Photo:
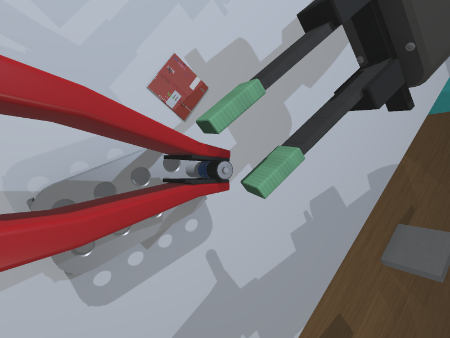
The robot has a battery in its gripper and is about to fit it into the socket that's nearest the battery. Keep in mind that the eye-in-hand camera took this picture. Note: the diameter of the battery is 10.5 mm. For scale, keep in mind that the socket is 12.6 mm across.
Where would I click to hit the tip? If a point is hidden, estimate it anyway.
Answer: (192, 169)
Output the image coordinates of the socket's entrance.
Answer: (172, 163)
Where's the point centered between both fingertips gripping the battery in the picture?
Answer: (215, 170)
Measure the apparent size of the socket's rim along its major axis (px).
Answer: 17 px
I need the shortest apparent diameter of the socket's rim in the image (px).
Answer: 16 px
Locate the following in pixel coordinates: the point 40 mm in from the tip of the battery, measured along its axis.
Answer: (221, 170)
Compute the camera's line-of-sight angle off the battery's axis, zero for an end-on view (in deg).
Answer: 23 degrees
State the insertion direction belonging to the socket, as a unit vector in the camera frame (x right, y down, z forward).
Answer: [-0.54, -0.01, 0.84]
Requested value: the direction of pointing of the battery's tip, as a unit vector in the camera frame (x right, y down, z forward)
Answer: [-0.50, 0.00, 0.86]
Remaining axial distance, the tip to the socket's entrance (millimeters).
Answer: 27.5 mm
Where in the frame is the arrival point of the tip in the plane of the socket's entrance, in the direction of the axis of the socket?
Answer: (176, 169)
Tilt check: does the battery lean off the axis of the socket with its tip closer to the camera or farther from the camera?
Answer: farther
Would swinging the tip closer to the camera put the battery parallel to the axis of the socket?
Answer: yes
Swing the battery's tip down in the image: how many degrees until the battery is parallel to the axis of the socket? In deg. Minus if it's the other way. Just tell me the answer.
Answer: 0
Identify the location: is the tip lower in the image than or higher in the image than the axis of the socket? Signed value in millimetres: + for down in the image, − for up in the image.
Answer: 4.5
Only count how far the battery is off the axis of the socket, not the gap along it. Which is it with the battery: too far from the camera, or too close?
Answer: Too far from the camera, 3.8 mm.
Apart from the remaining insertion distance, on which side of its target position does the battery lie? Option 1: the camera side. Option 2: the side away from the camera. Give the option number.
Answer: 2
